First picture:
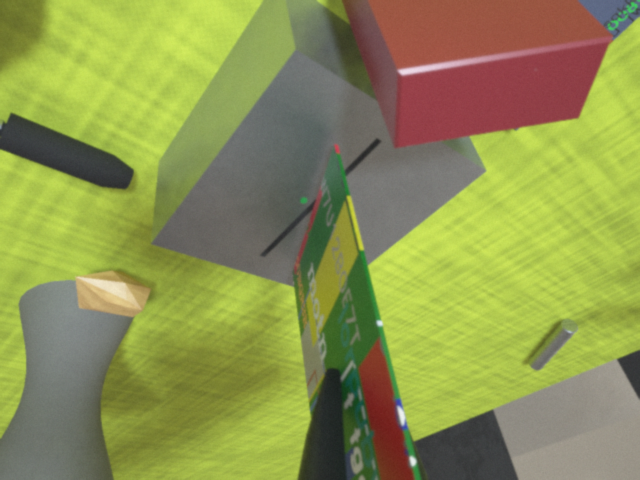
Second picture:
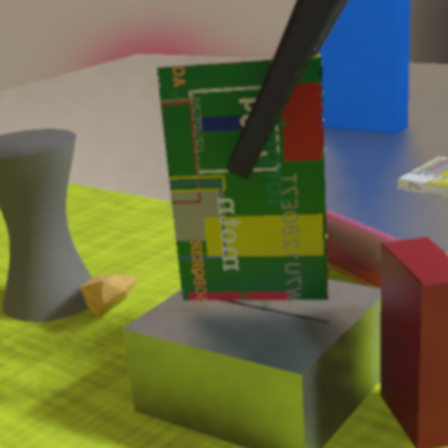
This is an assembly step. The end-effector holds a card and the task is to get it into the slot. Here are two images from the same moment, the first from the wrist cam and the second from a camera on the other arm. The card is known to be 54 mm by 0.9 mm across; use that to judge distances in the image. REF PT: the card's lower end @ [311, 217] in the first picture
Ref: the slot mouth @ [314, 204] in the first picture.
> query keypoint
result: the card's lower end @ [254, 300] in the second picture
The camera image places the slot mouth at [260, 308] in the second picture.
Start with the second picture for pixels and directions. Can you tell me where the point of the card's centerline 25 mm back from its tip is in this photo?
[249, 237]
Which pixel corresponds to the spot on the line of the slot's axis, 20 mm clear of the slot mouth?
[257, 258]
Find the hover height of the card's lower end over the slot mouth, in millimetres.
3
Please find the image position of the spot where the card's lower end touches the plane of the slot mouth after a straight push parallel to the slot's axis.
[254, 307]
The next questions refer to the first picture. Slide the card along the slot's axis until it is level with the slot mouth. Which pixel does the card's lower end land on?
[310, 209]
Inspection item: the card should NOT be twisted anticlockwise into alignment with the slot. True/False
True
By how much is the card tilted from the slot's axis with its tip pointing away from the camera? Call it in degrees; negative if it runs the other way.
0
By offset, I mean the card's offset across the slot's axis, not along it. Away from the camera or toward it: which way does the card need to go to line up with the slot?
toward
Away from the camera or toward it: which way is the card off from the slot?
away
